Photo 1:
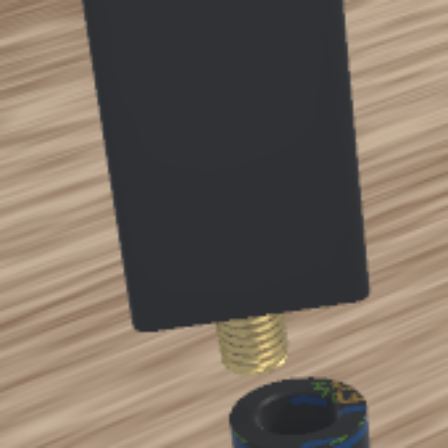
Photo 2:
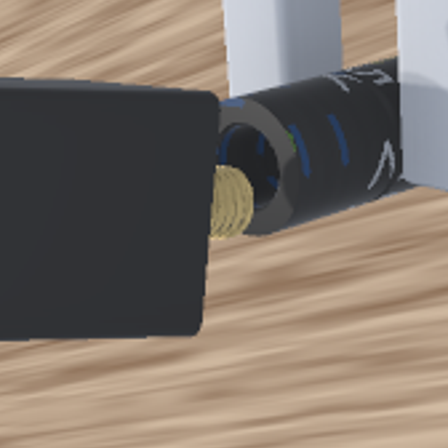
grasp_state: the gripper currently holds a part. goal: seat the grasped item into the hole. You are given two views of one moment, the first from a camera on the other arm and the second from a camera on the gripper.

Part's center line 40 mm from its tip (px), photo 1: [215, 33]
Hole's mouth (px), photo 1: [298, 411]
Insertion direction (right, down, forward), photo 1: [0.09, 0.94, 0.32]
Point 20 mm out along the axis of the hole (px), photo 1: [281, 250]

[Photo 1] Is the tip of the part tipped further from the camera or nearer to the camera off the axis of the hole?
Further

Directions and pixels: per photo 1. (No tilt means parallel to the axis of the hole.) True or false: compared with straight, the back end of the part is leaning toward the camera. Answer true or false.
true
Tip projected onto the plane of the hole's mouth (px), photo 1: [260, 407]
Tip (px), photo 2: [228, 202]
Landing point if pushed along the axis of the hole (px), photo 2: [273, 188]

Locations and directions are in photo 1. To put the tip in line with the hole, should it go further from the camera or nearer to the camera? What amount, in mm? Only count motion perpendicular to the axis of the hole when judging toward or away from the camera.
Nearer, 1.8 mm

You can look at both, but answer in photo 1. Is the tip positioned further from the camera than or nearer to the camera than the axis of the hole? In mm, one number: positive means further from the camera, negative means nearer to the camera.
1.8
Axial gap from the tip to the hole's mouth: 6.9 mm

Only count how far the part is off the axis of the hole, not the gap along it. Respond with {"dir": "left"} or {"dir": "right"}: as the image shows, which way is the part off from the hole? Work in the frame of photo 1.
{"dir": "left"}

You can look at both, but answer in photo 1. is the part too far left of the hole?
yes
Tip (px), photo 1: [254, 354]
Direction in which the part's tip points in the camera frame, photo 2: [0.82, 0.00, 0.58]
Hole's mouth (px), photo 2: [245, 167]
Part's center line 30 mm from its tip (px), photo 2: [9, 202]

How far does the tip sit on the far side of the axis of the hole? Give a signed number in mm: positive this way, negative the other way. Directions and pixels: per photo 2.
-3.3

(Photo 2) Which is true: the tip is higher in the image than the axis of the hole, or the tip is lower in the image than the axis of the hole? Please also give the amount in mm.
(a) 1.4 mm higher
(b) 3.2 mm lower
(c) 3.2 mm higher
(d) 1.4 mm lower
b

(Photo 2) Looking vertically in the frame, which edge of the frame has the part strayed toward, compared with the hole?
The bottom edge

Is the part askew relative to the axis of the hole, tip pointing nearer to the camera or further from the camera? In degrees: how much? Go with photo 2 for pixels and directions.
Further, 5°
